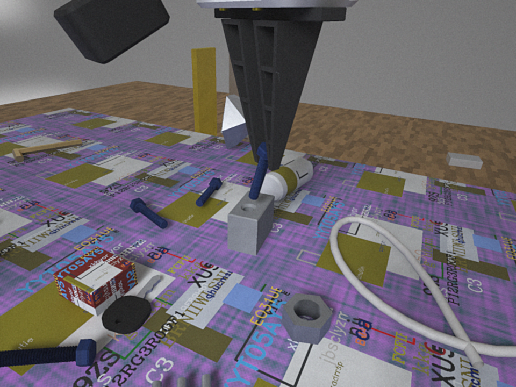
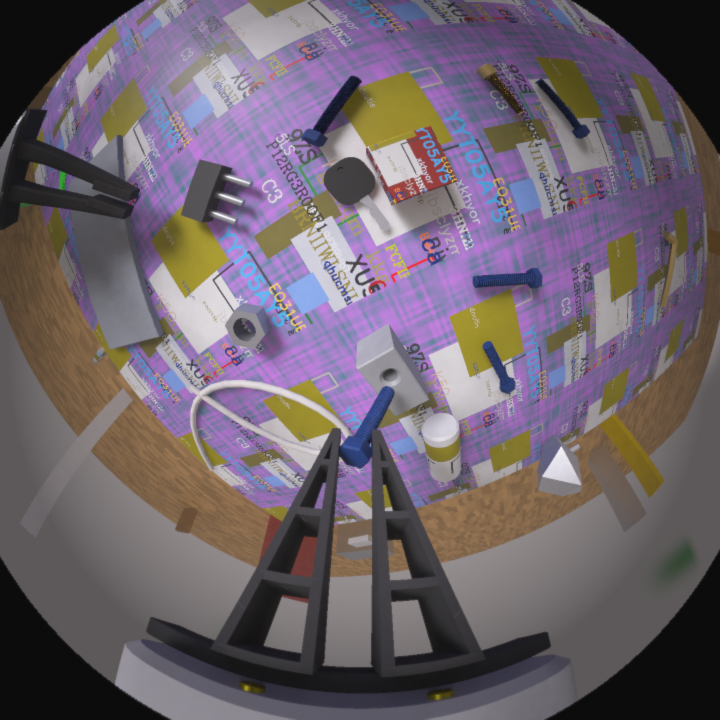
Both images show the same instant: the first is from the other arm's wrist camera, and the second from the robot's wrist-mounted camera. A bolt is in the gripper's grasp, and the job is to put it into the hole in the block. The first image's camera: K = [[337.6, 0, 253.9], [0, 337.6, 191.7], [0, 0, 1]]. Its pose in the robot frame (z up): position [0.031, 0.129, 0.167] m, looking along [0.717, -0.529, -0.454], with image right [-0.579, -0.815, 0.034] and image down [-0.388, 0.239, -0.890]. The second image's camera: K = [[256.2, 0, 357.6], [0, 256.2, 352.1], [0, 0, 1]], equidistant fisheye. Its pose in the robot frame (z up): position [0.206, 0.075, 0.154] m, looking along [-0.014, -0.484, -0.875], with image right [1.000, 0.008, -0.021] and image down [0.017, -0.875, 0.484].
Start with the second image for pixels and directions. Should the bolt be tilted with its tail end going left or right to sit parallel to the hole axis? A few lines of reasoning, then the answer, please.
Tip at (388, 391)
50 mm back along its center line: (351, 458)
If it were straight, that would be at (396, 467)
The difference has a component of 43.3 px left
At about 2.5 px/mm, that's 43.3 / 2.5 = 17.3 mm
Its tail end leans asin(17.3 / 50) = 20° that way, so its tip points right
=> Right

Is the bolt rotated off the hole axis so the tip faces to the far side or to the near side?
Far side

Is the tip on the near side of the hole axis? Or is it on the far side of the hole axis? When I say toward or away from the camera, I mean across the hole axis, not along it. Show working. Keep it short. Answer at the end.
The second image: tip at (388, 391), hole at (390, 377)
The first image: tip at (253, 196), hole at (248, 207)
Let g be the gap along the axis, d the offset away from the second image's camera, and s the offset to the right in the second image
s ≈ -2.4 mm
In the second image it looks 7.5 mm out along the axis: 0.57 g + 0.82 d + 0.01 s = 7.5
In the first image it looks 8.6 mm out along the axis: 0.87 g + 0.36 d + 0.34 s = 8.6
Solving: g = 9.9 mm, d = 2.3 mm
=> Far side
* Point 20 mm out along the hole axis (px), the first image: (249, 185)
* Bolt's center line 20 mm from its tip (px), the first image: (258, 178)
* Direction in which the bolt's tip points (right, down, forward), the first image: [-0.21, 0.68, 0.70]
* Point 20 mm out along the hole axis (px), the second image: (393, 399)
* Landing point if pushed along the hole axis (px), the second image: (386, 381)
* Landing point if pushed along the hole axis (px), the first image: (252, 207)
